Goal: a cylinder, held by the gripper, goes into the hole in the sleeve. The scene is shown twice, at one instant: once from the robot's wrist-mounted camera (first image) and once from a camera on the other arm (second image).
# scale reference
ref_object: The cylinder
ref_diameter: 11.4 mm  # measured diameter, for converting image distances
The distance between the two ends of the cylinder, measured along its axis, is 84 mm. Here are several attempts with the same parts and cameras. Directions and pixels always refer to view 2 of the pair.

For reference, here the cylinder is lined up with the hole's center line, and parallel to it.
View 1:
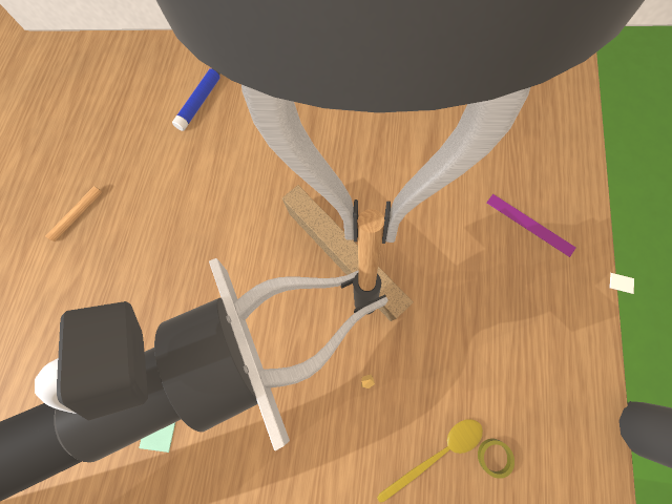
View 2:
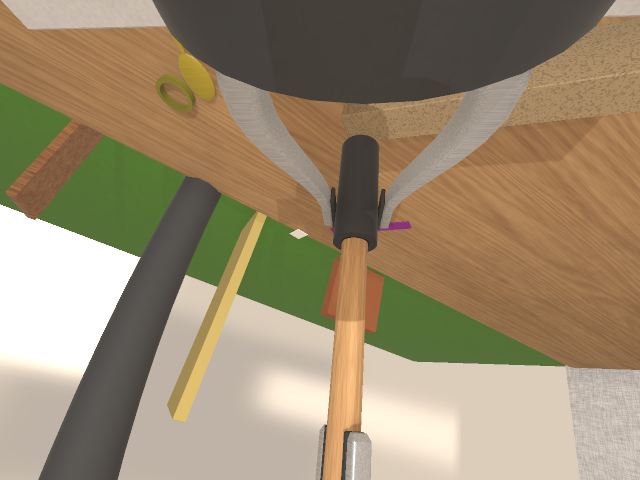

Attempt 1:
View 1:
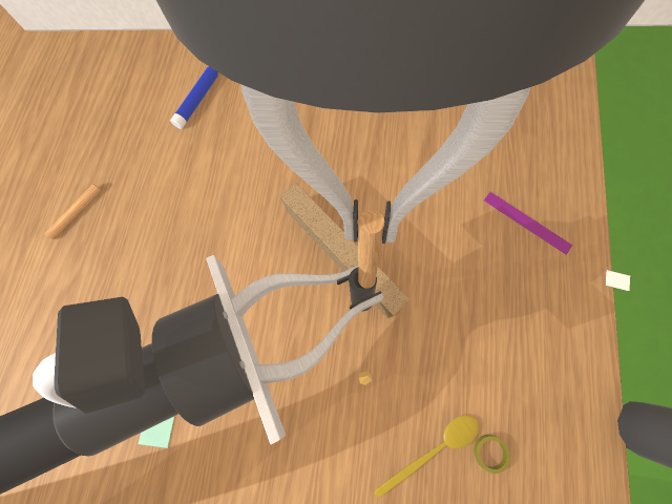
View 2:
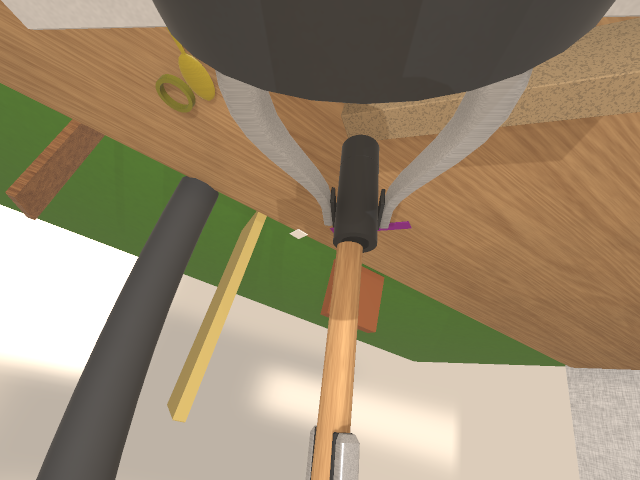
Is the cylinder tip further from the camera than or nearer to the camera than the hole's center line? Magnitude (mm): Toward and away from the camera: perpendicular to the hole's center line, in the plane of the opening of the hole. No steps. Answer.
2.2 mm further
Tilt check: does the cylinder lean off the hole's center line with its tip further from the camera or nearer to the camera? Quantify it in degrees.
1° further
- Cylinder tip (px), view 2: (349,247)
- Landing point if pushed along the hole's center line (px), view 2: (350,245)
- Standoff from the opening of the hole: 1.0 mm

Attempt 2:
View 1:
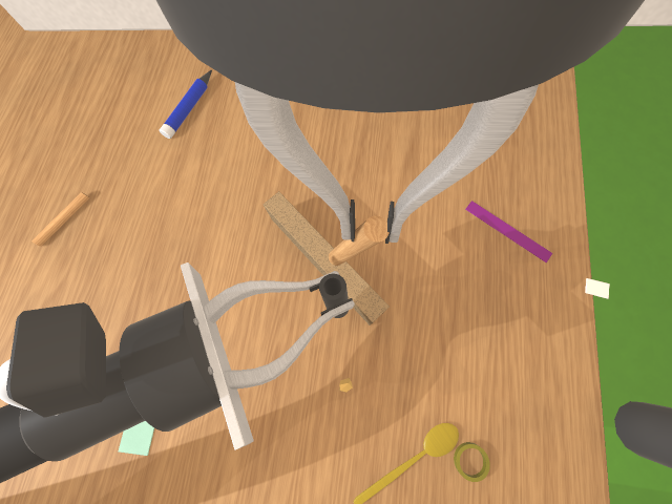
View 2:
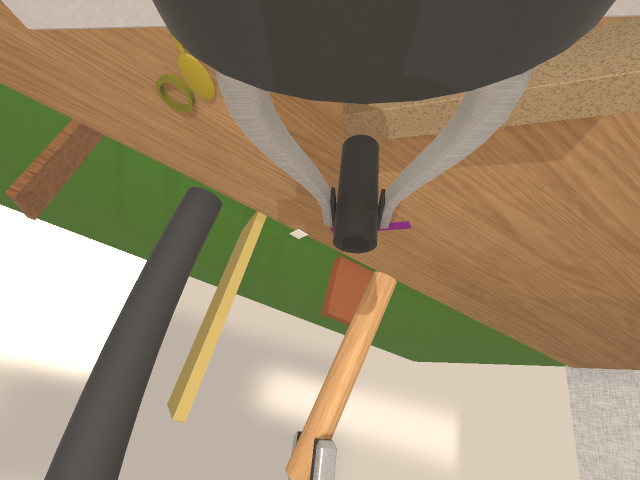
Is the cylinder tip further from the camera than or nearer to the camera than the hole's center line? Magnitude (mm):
11.5 mm further
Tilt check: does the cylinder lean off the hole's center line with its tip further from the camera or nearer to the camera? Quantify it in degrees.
6° nearer
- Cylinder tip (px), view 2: (384,277)
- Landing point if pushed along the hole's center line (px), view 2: (385,256)
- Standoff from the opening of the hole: 10.6 mm

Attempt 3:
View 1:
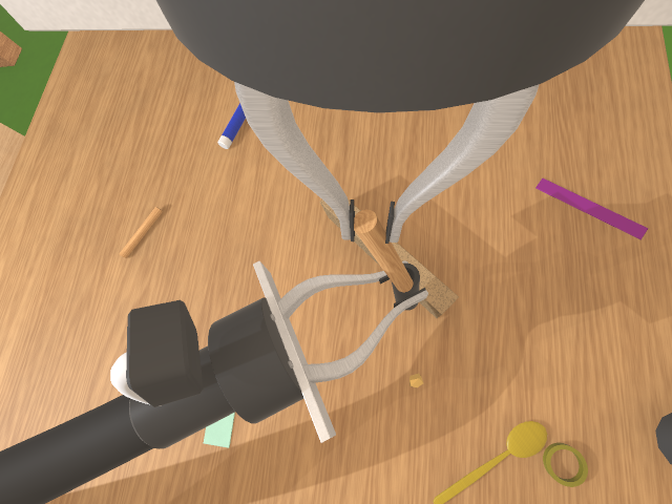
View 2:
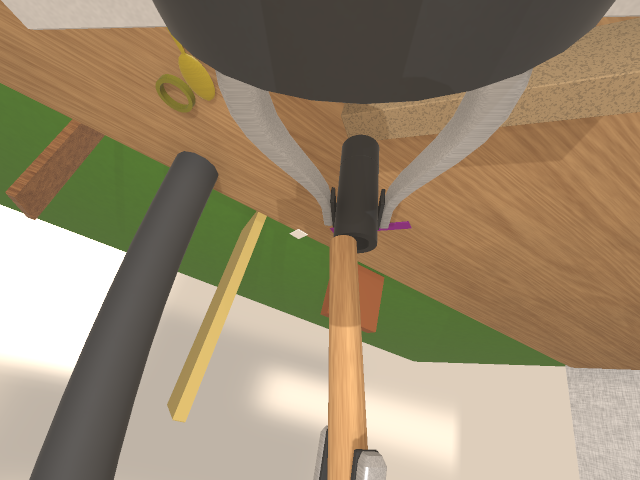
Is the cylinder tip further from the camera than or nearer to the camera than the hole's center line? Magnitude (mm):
3.3 mm nearer
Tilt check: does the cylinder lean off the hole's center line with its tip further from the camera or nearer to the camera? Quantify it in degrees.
8° further
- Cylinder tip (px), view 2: (343,243)
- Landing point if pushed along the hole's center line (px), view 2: (343,239)
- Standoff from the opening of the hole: 1.9 mm

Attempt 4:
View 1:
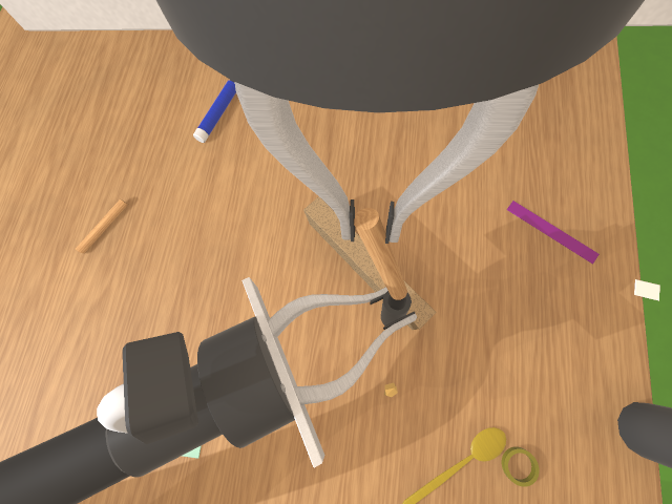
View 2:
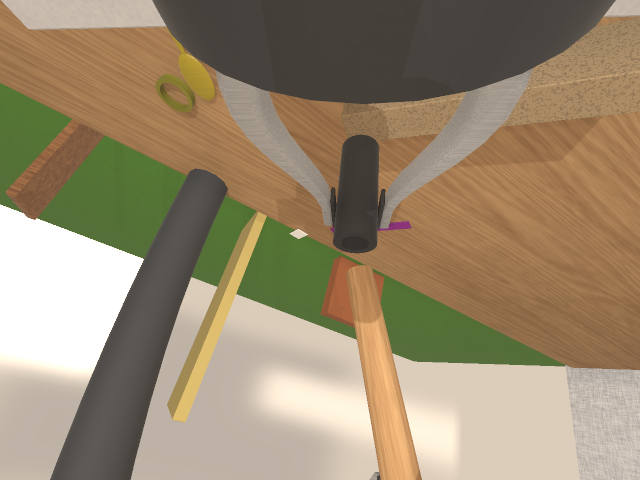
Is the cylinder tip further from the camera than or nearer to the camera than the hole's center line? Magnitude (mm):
1.3 mm further
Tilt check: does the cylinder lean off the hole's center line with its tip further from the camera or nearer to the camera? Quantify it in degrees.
9° further
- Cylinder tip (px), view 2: (359,272)
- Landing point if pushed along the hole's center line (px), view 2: (360,245)
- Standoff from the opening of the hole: 13.0 mm
